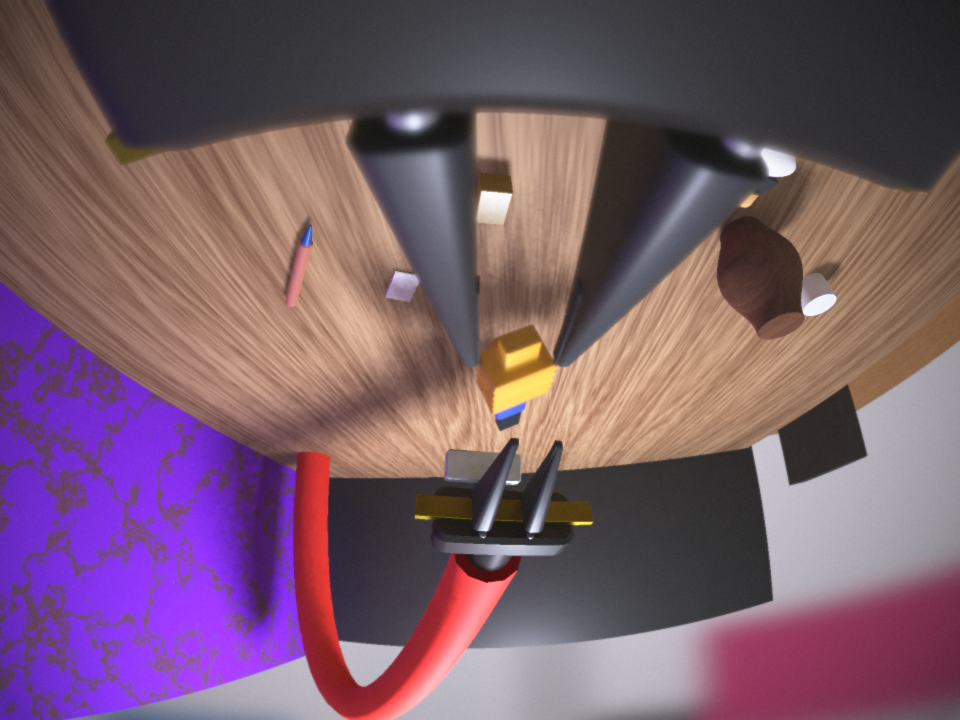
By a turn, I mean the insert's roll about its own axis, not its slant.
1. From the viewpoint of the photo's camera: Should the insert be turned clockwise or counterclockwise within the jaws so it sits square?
clockwise
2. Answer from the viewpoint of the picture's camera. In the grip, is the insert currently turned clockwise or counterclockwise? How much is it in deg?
counterclockwise, 23.1°
